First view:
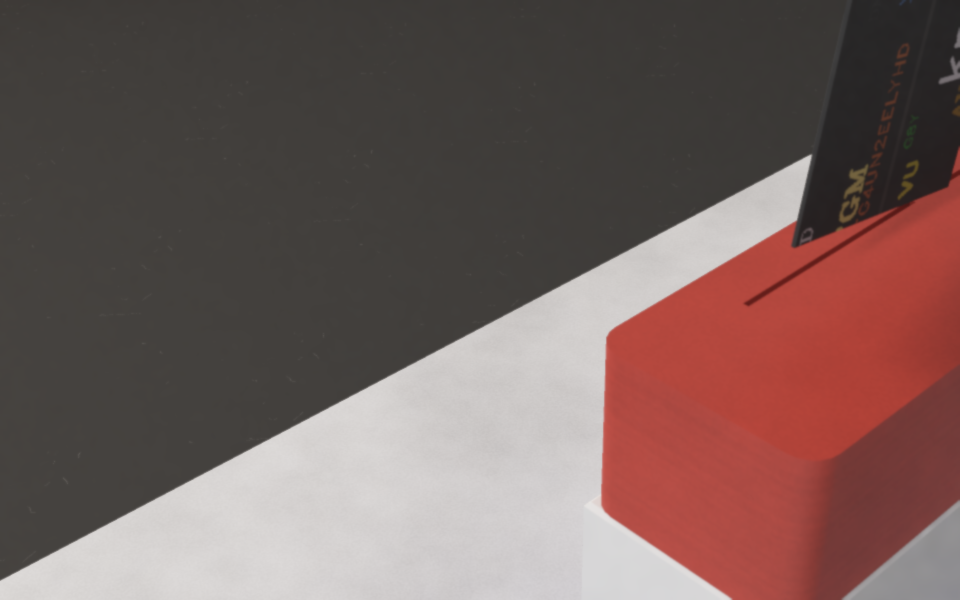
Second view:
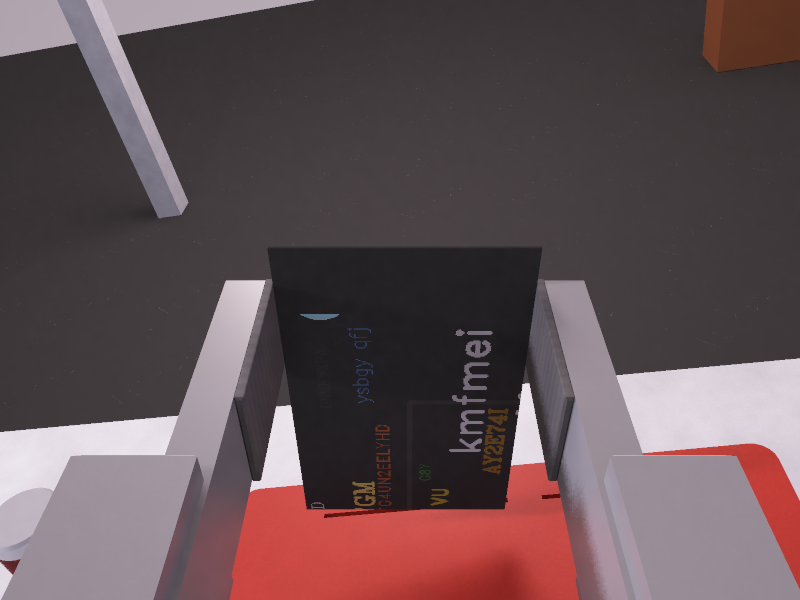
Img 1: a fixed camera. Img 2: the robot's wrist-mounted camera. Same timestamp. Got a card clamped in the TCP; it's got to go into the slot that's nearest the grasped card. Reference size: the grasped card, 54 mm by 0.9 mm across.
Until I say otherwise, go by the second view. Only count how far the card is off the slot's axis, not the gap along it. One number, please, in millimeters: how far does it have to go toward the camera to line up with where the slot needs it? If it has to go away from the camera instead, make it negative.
-7.5 mm

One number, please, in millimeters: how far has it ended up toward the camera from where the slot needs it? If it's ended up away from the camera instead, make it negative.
+7.5 mm

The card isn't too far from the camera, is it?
No, it isn't.

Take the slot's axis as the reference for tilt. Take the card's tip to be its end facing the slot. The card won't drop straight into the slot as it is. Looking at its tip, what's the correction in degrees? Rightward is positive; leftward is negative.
+10°

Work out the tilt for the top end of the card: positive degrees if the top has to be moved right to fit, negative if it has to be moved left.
-10°

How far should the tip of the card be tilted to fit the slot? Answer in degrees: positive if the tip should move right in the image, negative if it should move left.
+10°

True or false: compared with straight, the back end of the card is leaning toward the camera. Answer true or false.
true

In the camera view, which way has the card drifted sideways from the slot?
To the left

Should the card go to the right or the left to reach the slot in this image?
The right
